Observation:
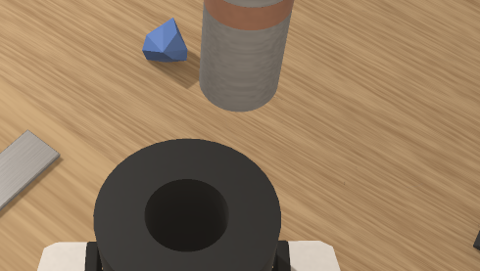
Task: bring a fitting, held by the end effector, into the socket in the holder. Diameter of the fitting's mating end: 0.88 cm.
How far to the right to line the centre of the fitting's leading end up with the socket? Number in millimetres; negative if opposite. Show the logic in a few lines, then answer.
Tip at (237,83), socket at (186,214)
Gap along the axis ≈ 10.6 mm
Pushed straight in, it lands at (233,139)
Its miss has a component of 43.0 px to the right
Scale that way ≈ 8.21 px/mm
Offset = 43.0 / 8.21 = 5.2 mm
Answer: -5.2
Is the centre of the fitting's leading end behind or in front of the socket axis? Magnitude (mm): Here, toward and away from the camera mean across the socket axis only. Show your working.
Tip at (237,83), socket at (186,214)
Gap along the axis ≈ 10.6 mm
Pushed straight in, it lands at (233,139)
Its miss has a component of 76.6 px away from the viewer
Scale that way ≈ 6.84 px/mm
Offset = 76.6 / 6.84 = 11.2 mm
Answer: 11.2 mm behind
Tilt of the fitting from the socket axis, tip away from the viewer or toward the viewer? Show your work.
If it were straight, the fitting would be seen about 41° from end-on
It's seen about 44° from end-on
Its tail end leans 44 - 41 = 3° away from the viewer, so its tip points toward the viewer
Answer: toward
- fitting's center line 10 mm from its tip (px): (246,14)
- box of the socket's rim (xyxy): [144, 179, 229, 251]
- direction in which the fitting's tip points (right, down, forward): [0.02, 0.53, 0.85]
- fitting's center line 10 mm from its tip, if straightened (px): (243,18)
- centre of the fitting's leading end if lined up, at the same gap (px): (186,163)
